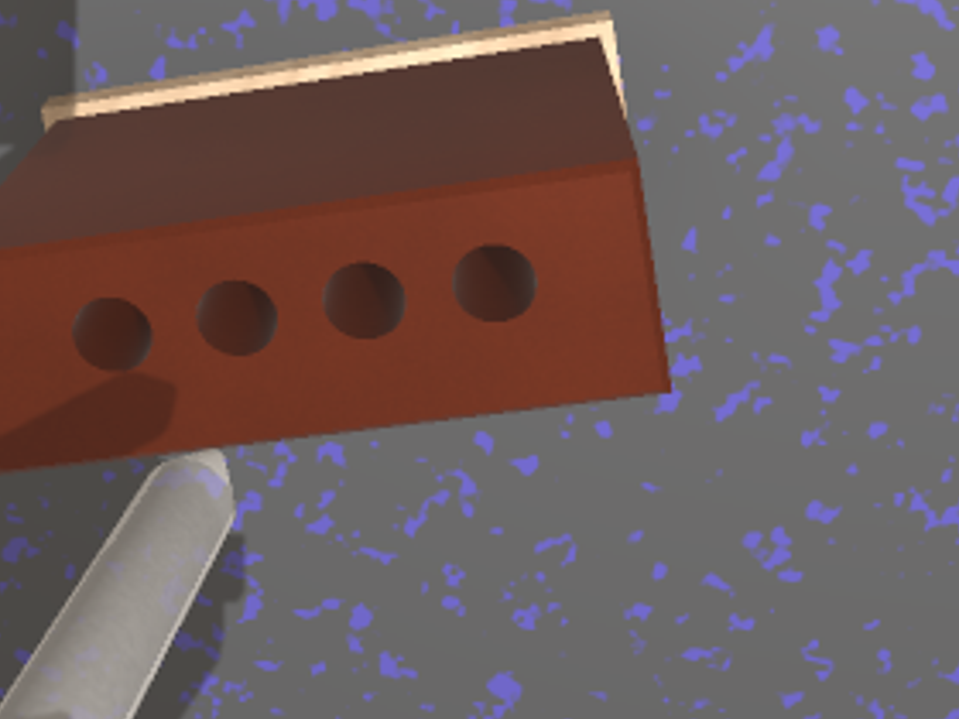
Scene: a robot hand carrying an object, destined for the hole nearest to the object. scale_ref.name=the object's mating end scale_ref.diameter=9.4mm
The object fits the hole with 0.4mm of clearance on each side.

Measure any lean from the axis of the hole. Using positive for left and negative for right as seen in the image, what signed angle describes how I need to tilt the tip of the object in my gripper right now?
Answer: 7.2°
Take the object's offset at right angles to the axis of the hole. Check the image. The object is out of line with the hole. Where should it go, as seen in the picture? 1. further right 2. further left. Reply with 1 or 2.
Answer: 2
